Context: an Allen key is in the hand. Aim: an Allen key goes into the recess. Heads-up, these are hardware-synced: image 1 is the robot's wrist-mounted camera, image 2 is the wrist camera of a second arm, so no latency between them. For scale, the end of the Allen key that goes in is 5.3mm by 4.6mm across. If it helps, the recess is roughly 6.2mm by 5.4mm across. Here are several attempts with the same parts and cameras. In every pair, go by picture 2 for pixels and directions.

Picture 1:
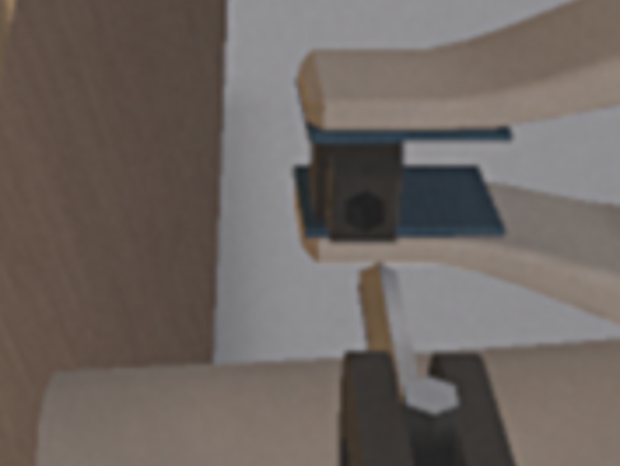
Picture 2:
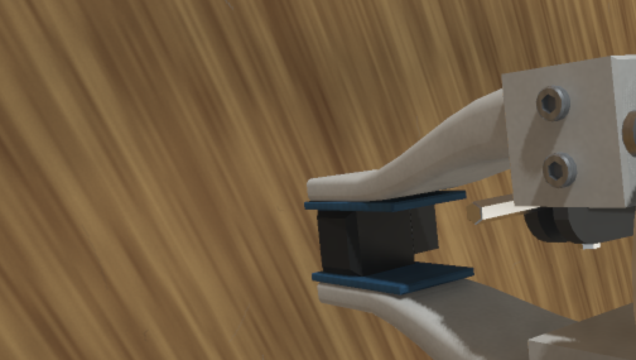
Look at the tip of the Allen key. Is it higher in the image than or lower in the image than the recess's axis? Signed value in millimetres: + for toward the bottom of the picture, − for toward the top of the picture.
0.0
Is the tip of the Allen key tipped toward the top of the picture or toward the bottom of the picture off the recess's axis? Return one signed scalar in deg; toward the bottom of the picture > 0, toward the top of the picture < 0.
0
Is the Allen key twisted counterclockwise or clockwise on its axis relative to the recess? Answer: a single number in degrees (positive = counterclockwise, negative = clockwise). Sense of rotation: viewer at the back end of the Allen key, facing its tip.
0
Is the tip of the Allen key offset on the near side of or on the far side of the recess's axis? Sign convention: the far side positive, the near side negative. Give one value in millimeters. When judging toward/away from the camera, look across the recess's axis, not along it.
0.0
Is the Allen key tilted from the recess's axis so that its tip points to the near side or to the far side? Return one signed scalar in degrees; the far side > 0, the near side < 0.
0
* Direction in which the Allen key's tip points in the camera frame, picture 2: [-0.78, 0.09, -0.61]
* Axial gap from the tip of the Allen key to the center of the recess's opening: 15.8 mm

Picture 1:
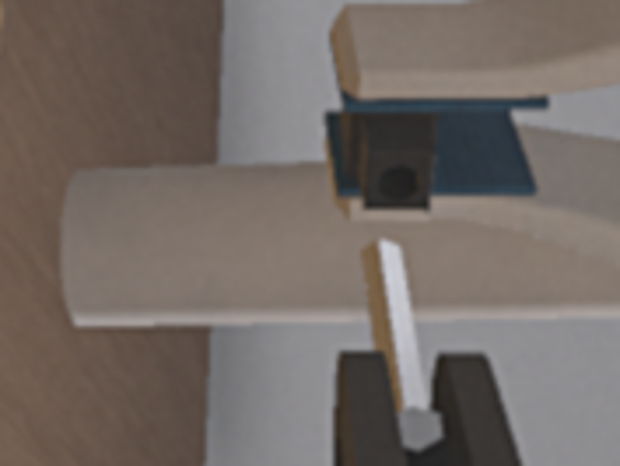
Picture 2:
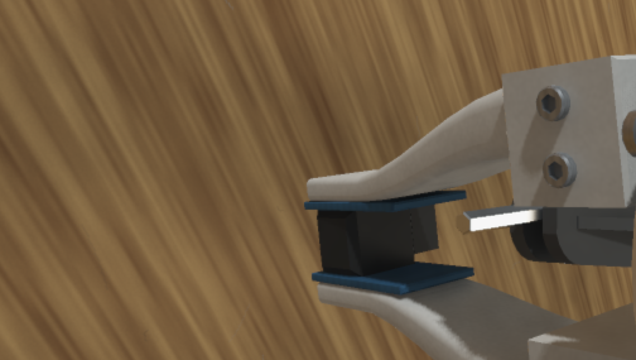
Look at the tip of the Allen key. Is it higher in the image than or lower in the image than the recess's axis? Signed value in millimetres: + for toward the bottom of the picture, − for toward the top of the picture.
+1.7
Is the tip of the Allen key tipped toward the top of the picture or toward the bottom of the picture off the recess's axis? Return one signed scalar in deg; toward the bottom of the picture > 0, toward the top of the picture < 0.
-3
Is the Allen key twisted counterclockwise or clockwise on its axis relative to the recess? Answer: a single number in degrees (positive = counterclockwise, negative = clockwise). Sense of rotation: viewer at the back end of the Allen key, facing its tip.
+8
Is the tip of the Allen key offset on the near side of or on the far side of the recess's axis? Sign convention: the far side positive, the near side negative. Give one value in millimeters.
+4.5
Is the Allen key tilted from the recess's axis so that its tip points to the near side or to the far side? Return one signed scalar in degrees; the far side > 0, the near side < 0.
0
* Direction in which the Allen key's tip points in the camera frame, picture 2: [-0.79, 0.05, -0.61]
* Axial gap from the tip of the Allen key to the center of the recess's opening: 16.5 mm
